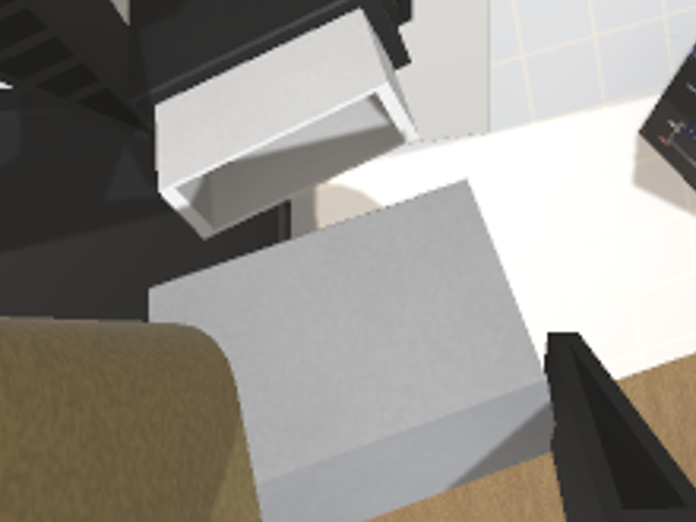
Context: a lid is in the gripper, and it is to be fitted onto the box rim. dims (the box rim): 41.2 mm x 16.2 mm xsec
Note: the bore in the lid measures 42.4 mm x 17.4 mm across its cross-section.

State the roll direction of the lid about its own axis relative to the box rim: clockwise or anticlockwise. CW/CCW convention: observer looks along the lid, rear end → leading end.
clockwise

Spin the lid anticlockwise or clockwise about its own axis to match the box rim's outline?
anticlockwise

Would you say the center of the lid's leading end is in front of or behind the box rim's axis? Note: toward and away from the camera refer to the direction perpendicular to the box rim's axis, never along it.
in front

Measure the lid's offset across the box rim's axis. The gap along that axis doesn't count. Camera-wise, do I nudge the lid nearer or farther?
farther

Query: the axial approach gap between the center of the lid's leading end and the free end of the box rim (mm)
20 mm

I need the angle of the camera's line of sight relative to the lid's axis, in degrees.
61°

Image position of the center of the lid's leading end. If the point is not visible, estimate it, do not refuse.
[326, 269]

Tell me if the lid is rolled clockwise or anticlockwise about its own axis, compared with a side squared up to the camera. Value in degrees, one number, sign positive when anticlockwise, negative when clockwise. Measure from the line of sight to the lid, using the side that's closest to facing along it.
7

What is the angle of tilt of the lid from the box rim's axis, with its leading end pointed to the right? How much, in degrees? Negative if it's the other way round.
1

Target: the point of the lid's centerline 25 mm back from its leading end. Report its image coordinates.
[370, 482]

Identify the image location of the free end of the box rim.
[292, 163]

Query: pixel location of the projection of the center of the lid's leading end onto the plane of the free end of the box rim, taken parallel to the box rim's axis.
[300, 148]

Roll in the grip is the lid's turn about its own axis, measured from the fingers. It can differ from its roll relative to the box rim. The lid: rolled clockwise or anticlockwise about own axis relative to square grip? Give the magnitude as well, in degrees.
anticlockwise, 12°

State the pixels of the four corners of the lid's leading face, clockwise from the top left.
[148, 286], [467, 177], [484, 253], [196, 354]
